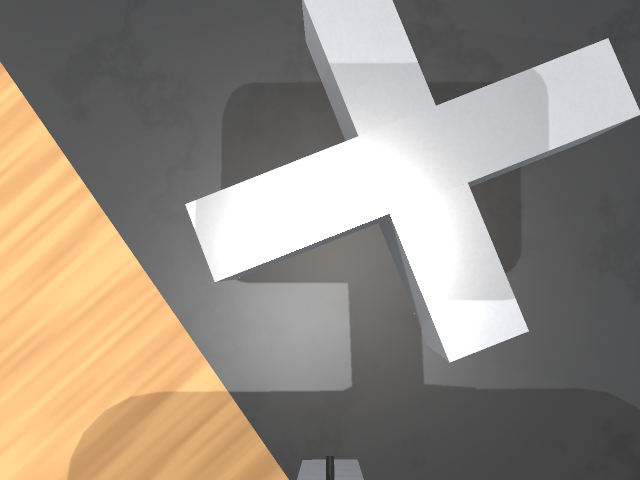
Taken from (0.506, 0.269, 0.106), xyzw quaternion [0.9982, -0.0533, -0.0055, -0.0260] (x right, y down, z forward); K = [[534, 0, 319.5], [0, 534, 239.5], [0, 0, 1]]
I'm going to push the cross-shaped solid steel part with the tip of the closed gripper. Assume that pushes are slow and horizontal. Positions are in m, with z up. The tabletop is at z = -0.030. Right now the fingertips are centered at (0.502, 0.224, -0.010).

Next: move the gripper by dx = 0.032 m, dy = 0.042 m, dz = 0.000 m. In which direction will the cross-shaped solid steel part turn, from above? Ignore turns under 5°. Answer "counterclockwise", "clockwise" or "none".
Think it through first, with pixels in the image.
The push goes from (330, 477) to (455, 266).
In the image, it goes mostly up.
The center of mass is at (404, 169). Projected to the push's height, it's at (409, 163).
The push's line passes right of the center of mass.
Pushing up, right of the center of mass, turns it counterclockwise.
Answer: counterclockwise
